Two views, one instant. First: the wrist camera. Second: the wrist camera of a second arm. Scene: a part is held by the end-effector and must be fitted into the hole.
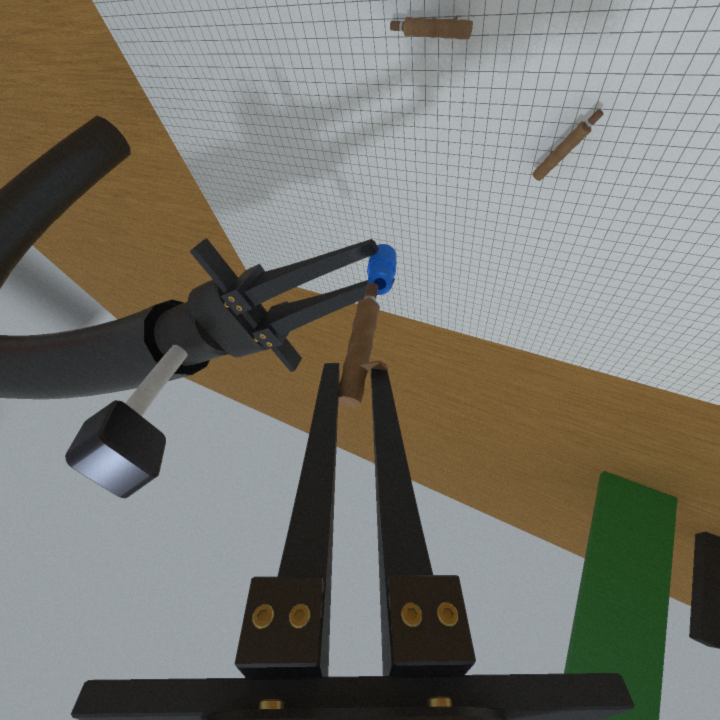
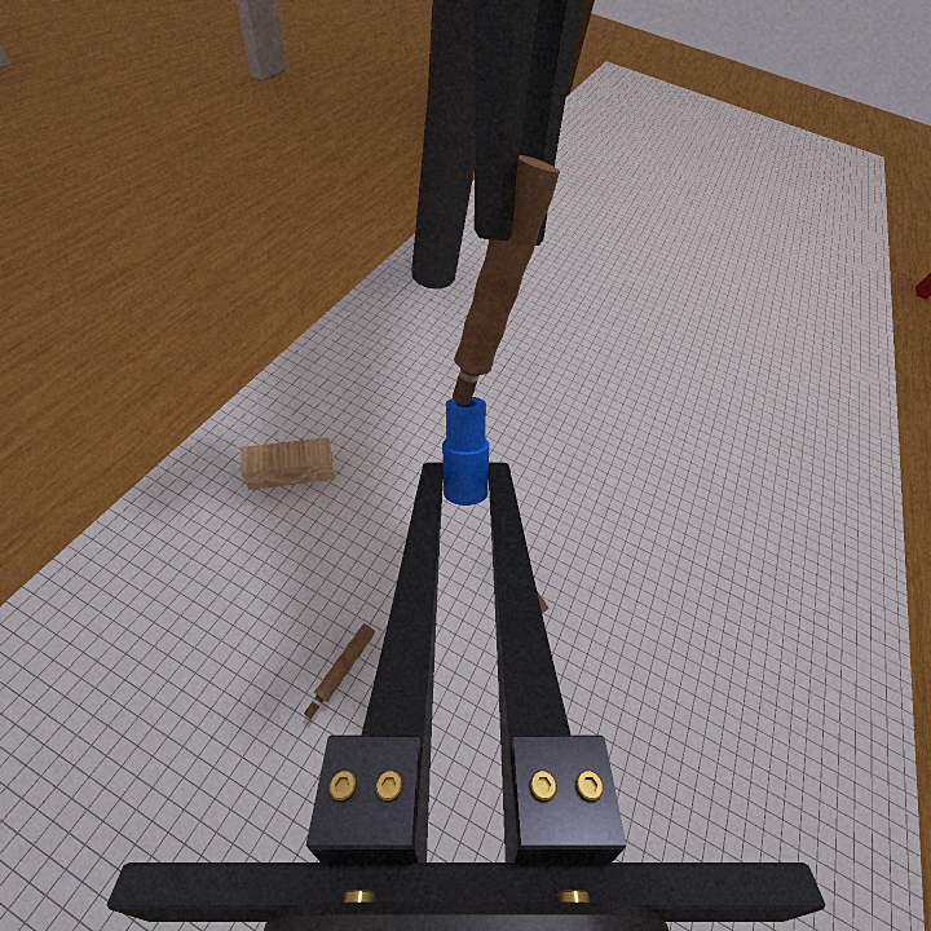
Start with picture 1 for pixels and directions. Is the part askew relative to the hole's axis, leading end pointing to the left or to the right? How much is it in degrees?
2° right
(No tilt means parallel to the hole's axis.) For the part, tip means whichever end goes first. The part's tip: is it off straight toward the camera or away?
Toward, by 21°.
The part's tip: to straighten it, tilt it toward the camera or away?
Away, by 21°.
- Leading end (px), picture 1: (372, 286)
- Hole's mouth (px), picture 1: (379, 283)
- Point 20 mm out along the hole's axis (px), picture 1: (377, 302)
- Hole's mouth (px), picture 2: (465, 403)
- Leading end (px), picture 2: (461, 398)
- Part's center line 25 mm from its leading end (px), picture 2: (483, 331)
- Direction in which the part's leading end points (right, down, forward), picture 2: [-0.27, 0.71, 0.65]
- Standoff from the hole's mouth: 2.8 mm
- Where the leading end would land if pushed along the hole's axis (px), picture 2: (461, 407)
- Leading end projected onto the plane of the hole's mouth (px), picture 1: (373, 284)
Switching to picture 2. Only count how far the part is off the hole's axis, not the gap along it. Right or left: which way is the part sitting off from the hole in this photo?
left
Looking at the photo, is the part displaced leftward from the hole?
Yes
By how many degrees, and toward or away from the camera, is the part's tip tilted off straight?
14 degrees, away from the camera.
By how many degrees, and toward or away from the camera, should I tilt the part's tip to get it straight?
14 degrees, toward the camera.
